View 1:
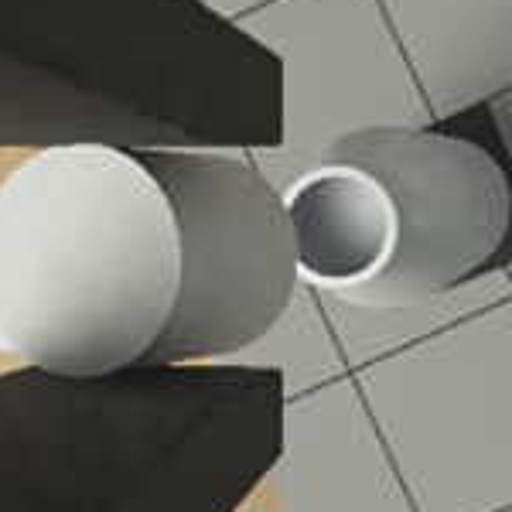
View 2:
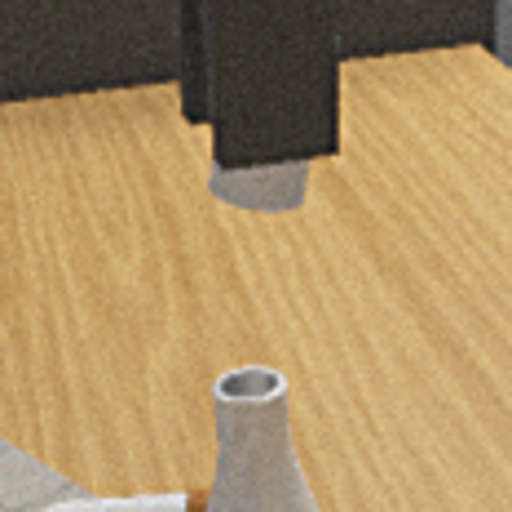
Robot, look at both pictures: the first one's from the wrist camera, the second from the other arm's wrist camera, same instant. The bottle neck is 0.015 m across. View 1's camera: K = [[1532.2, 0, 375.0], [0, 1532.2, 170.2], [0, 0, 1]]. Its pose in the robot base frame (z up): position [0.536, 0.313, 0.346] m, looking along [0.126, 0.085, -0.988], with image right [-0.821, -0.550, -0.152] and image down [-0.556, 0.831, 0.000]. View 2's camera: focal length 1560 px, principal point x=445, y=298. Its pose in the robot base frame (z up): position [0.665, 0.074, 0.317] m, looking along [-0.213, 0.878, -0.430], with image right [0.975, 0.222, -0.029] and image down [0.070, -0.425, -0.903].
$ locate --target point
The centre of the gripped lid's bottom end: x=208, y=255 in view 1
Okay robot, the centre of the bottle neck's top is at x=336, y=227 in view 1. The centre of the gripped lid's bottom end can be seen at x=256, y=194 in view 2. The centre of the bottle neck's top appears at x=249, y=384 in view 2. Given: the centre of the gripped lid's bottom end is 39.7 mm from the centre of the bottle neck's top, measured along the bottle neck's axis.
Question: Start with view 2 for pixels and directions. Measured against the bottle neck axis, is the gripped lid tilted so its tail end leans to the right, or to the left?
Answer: Right

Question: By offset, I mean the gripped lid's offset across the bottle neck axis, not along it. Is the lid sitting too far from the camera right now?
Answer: Yes

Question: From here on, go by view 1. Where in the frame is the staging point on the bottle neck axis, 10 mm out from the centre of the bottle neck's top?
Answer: x=320, y=230

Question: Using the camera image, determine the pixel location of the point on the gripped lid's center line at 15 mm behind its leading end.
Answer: x=126, y=258

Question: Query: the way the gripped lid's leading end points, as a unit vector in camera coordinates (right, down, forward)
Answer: [0.36, 0.04, 0.93]

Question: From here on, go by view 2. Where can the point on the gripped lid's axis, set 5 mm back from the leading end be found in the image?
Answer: x=259, y=170

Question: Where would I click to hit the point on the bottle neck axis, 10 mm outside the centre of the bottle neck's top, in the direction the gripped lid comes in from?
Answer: x=245, y=340

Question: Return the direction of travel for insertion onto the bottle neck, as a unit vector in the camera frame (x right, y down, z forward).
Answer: [0.03, 0.90, 0.43]

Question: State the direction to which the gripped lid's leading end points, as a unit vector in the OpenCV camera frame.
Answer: [-0.19, 0.91, 0.38]

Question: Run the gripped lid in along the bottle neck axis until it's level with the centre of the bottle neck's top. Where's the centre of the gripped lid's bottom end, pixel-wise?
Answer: x=271, y=376

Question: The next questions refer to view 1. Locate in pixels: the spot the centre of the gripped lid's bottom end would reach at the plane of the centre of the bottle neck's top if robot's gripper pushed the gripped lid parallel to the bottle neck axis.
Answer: x=294, y=237

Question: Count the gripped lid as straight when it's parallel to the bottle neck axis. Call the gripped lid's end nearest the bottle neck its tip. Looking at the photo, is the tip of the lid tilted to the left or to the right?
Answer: To the right.

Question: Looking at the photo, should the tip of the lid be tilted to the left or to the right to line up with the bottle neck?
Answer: To the left.

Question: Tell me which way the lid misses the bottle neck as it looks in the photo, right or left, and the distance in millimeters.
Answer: Left, 5 millimeters
